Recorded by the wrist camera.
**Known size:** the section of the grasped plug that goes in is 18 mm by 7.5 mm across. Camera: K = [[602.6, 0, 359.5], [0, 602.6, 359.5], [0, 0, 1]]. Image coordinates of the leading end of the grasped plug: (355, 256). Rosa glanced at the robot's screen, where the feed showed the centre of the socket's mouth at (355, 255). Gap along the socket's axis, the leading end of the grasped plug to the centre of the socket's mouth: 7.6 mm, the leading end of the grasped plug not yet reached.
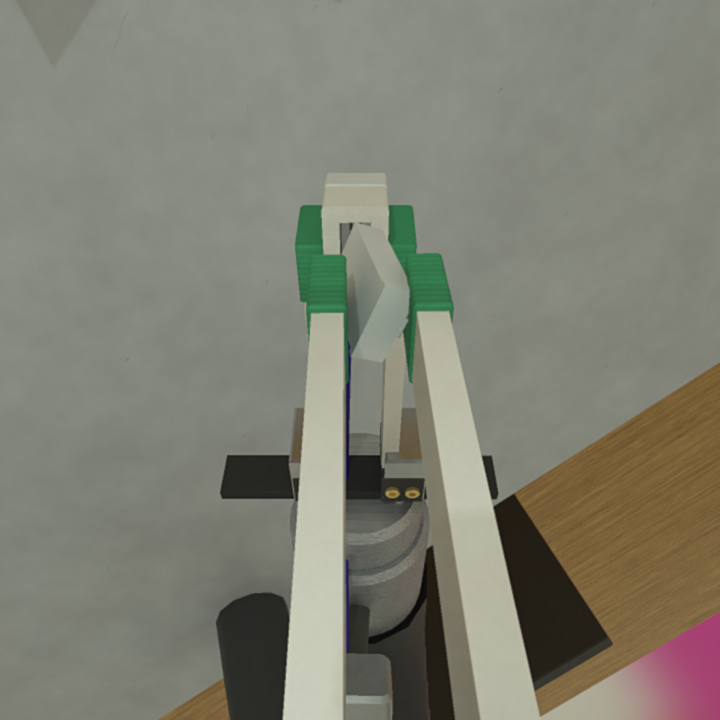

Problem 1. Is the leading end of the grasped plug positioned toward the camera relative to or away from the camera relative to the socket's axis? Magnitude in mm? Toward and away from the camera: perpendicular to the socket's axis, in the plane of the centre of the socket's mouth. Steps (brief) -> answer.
Leading end at (355, 256), socket at (355, 255)
Gap along the axis ≈ 7.6 mm
Pushed straight in, it lands at (355, 242)
Its miss has a component of 12.8 px toward the camera
Scale that way ≈ 3.39 px/mm
Offset = 12.8 / 3.39 = 3.8 mm
Answer: Toward, 3.8 mm
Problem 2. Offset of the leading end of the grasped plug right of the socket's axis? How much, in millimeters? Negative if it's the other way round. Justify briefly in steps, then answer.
Leading end at (355, 256), socket at (355, 255)
Gap along the axis ≈ 7.6 mm
Pushed straight in, it lands at (355, 242)
Its miss has a component of 0.5 px left
Scale that way ≈ 3.78 px/mm
Offset = 0.5 / 3.78 = 0.1 mm
Answer: -0.1
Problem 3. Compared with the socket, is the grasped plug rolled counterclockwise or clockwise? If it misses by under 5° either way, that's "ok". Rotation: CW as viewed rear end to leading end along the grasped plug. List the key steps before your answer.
Across its leading end, its midline runs from (341, 253) to (368, 259)
Matched to the socket, that would run from (340, 258) to (369, 254)
So it's rolled about 22° clockwise
Answer: Clockwise
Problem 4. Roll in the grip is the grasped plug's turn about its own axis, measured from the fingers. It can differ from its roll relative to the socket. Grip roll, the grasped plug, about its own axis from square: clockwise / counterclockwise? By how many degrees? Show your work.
Across its leading end, its midline runs from (341, 253) to (368, 259)
Square in the fingers, that would run from (340, 258) to (369, 254)
So it's rolled about 23° clockwise
Answer: Clockwise, 23°
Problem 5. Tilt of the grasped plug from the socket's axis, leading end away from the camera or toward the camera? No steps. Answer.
Toward
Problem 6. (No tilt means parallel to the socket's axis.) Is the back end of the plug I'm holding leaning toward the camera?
No.
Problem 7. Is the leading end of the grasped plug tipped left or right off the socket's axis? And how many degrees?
Left, 13°
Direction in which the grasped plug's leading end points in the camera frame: [-0.22, -0.64, 0.74]
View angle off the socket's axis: 29°
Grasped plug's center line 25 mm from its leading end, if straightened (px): (353, 311)
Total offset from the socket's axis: 3.8 mm
